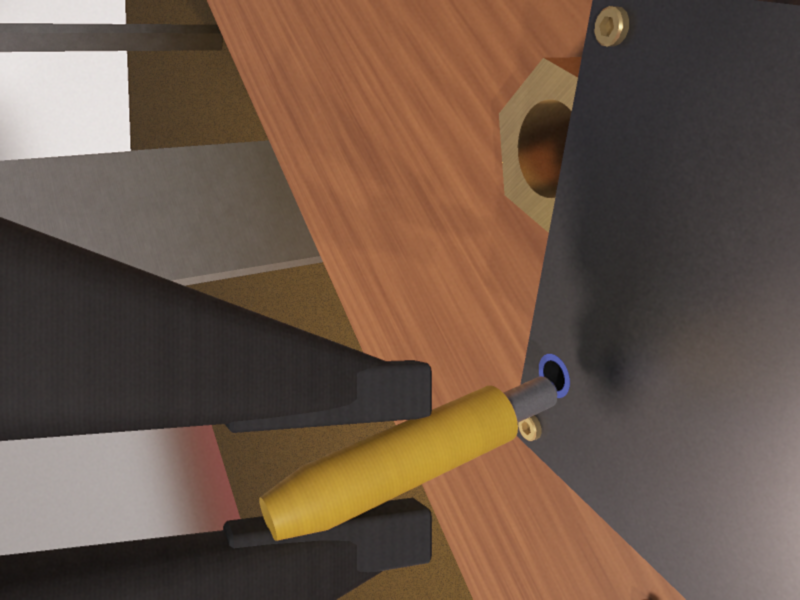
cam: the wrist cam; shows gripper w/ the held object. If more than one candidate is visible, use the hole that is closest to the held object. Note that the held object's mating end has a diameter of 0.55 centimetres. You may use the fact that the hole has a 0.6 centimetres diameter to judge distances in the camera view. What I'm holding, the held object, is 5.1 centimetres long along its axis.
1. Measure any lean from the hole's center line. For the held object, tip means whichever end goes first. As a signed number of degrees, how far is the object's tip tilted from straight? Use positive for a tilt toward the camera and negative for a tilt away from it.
+3°

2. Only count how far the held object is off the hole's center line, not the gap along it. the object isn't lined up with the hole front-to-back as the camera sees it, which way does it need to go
back, away from the camera

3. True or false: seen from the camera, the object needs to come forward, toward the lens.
False

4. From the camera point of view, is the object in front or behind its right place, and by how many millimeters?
In front, 7 mm

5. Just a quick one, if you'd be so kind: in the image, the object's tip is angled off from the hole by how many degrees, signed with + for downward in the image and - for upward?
-6°

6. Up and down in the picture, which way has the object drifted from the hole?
Down

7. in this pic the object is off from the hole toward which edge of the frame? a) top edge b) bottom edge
b
